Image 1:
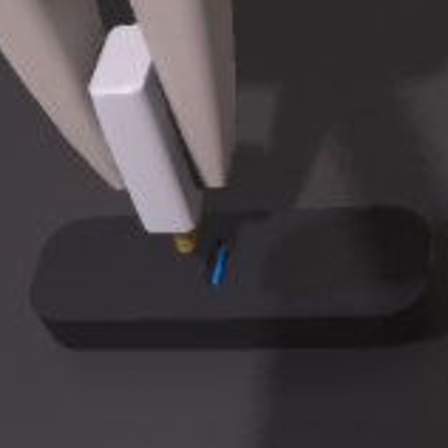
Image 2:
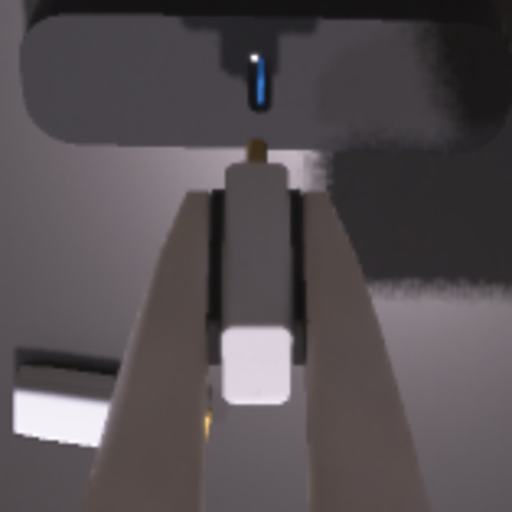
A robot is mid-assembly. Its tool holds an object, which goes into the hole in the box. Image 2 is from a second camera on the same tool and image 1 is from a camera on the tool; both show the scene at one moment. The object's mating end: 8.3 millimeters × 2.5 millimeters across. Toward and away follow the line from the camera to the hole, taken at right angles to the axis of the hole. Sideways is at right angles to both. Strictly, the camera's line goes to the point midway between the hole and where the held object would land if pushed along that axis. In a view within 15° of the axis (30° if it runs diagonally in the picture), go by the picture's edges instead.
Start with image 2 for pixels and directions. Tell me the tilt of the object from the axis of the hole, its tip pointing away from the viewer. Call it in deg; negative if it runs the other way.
-1
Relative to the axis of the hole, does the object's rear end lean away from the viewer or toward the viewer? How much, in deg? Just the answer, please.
Away, 1 degree
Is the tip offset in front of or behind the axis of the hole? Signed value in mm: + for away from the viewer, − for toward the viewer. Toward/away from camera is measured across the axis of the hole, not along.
4
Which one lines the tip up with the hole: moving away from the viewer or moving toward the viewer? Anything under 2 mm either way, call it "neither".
Toward
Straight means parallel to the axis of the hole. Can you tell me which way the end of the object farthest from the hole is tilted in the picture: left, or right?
Right
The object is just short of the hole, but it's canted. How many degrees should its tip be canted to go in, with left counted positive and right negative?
-2°
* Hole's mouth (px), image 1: (217, 261)
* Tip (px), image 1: (190, 229)
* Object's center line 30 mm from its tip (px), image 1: (131, 75)
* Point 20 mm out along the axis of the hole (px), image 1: (179, 172)
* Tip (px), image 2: (256, 163)
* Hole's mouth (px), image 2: (260, 84)
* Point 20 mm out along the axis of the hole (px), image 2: (253, 180)
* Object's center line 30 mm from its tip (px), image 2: (256, 346)
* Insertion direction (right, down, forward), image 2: [0.05, -0.60, 0.80]
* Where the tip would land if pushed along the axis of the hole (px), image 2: (260, 107)
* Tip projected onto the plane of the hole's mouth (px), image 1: (213, 281)
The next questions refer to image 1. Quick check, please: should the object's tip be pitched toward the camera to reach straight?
Yes
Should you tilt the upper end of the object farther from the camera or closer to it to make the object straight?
farther
